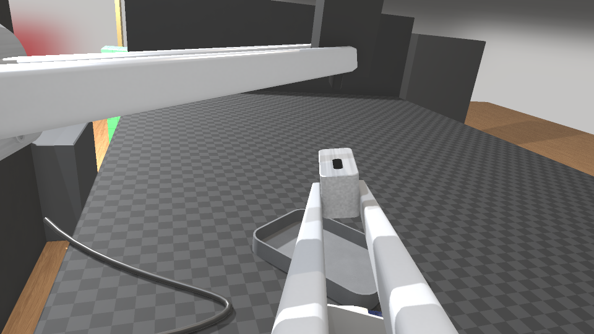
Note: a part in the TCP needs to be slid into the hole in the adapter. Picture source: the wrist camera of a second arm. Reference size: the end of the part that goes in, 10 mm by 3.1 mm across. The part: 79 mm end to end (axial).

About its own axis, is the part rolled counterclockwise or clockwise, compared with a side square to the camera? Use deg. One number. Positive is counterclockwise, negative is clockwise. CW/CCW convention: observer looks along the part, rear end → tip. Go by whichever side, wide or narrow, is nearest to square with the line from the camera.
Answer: +11
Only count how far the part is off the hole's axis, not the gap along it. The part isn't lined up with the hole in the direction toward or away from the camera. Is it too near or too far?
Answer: Too far
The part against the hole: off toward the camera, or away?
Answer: away
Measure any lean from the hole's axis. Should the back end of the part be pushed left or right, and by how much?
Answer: Left, 11°
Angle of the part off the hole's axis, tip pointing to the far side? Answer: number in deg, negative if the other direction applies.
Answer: +7
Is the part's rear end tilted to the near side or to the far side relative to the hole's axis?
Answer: near side
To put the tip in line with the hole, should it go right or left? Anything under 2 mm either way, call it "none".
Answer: none
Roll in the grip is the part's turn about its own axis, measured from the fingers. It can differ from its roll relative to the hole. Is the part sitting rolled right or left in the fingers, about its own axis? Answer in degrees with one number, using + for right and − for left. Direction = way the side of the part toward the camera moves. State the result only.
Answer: -3
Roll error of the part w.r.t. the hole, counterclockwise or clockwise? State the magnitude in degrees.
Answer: 6° counterclockwise
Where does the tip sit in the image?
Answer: (334,85)
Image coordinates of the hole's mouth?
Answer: (337,163)
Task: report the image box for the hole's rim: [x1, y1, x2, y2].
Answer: [332, 158, 343, 169]
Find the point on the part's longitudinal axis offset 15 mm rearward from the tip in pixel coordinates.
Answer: (341,39)
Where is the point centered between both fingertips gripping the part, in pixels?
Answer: (346,55)
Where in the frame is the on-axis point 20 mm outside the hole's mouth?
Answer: (335,108)
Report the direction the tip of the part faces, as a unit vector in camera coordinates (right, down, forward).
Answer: [-0.11, 0.86, 0.49]
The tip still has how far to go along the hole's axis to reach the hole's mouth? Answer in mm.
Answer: 27.5 mm
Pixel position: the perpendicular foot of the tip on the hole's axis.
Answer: (334,86)
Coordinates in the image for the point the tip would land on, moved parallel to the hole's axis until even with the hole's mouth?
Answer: (337,161)
